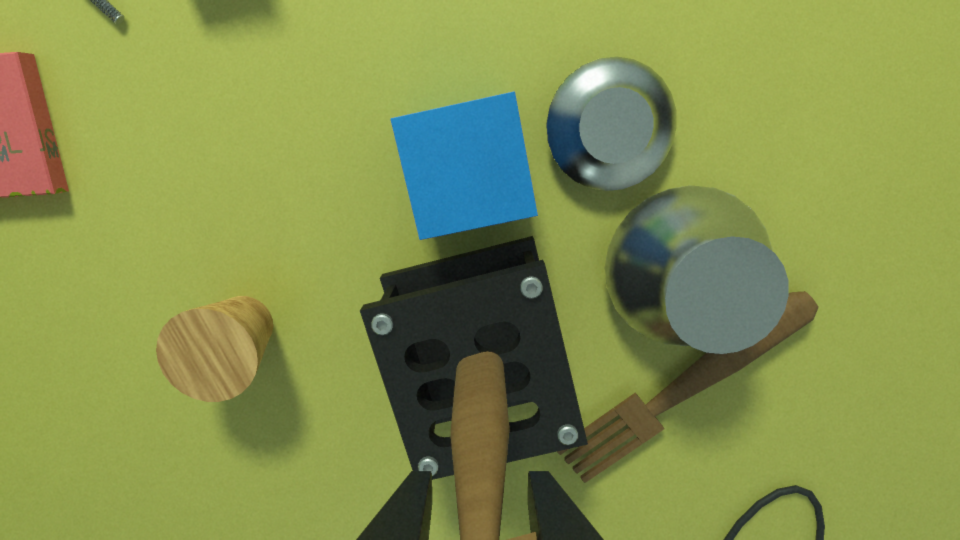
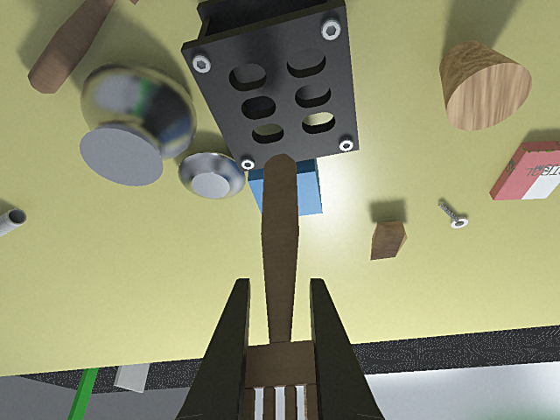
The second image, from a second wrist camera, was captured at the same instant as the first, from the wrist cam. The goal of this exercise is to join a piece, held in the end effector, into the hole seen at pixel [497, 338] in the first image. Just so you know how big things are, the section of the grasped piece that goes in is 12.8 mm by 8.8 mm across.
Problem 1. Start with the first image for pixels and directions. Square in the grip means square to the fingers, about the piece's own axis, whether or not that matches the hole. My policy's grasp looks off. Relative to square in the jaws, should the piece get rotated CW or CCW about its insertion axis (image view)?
CW
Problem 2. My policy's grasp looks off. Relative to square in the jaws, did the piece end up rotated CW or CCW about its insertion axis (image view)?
CCW
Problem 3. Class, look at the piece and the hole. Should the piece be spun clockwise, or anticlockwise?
clockwise
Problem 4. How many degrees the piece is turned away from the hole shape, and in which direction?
3° counterclockwise
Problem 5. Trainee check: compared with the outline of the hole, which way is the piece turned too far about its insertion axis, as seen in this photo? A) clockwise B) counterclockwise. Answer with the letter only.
B
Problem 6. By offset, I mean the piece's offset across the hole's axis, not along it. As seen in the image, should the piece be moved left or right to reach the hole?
Right
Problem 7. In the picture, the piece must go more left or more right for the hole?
More right
